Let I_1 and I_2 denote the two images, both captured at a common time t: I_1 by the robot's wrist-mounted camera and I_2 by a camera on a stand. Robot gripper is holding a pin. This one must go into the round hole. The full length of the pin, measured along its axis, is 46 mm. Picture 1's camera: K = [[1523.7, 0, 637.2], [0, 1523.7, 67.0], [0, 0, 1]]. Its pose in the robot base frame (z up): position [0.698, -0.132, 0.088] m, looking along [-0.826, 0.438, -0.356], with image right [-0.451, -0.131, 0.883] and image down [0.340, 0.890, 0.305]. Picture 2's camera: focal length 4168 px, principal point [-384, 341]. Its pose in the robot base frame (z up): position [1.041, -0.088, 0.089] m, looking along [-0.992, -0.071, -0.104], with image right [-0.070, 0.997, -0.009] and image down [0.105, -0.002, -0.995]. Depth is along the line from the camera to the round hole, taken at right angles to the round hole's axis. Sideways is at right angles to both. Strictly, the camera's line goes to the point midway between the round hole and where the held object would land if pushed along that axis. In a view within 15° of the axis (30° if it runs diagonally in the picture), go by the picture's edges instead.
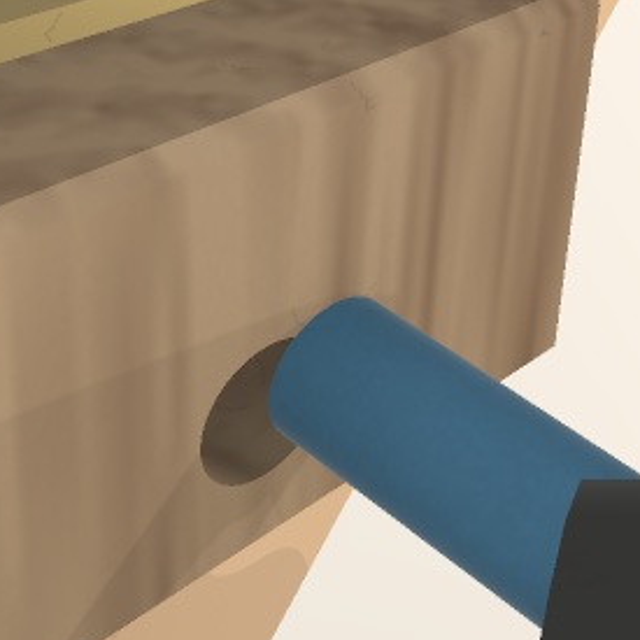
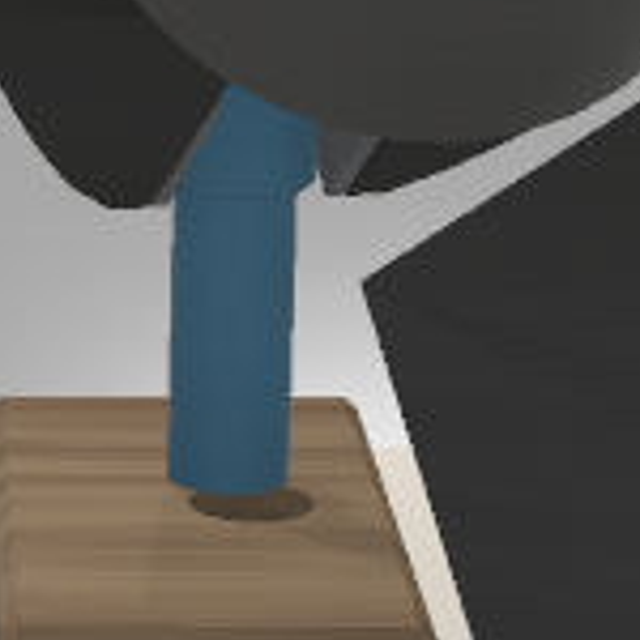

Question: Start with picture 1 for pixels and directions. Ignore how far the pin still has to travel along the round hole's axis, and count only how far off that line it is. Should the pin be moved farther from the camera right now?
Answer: No

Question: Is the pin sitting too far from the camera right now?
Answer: Yes

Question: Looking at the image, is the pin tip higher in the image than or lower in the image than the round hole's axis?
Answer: Higher

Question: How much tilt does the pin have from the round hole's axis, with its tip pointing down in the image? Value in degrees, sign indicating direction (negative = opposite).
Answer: -1

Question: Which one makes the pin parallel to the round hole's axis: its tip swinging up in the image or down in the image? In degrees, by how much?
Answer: Down, 1°
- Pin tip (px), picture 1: [330, 367]
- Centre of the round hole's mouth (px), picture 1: [266, 411]
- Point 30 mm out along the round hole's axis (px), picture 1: [566, 623]
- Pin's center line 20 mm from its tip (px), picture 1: [518, 499]
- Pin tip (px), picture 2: [227, 475]
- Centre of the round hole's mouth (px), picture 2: [251, 502]
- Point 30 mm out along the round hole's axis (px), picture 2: [257, 213]
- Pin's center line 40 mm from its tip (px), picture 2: [237, 92]
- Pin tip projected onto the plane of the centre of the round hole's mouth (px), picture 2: [227, 485]
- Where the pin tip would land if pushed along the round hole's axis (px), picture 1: [320, 360]

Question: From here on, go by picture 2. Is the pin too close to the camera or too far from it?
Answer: Too far

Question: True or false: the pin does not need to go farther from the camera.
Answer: True

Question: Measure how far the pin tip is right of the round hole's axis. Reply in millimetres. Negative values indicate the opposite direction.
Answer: -2.5

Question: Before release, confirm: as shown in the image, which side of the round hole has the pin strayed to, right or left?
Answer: Left
